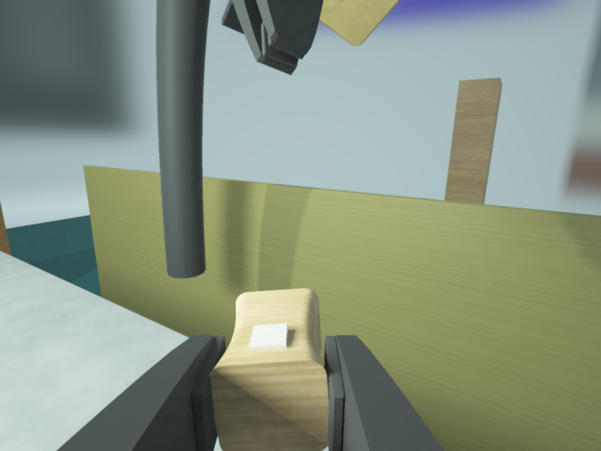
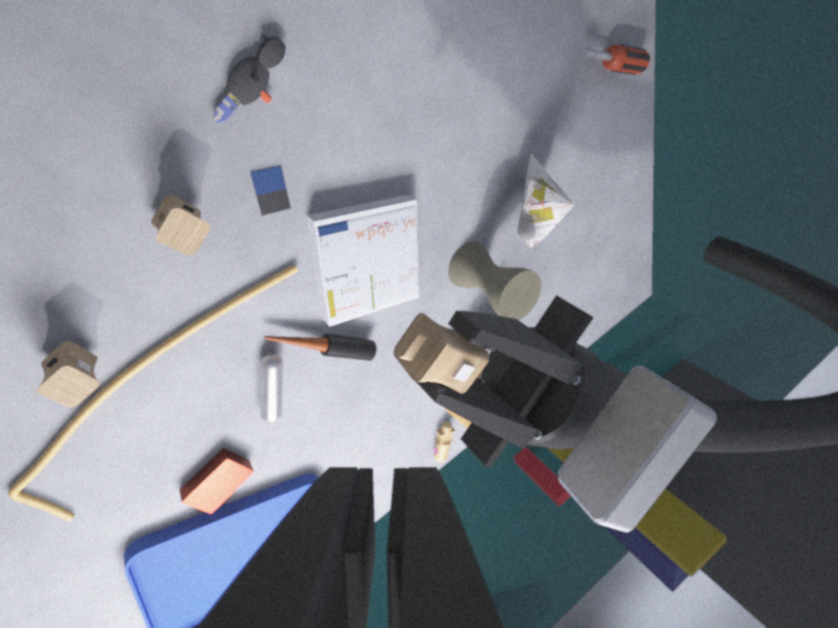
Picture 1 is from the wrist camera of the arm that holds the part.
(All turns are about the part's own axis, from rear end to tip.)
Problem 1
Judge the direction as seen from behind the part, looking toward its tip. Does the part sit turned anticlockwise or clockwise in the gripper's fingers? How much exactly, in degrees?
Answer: Anticlockwise, 4°

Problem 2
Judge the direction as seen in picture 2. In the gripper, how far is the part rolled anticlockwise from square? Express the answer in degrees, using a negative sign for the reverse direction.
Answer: -4

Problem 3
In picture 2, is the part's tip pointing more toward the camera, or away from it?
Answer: Toward
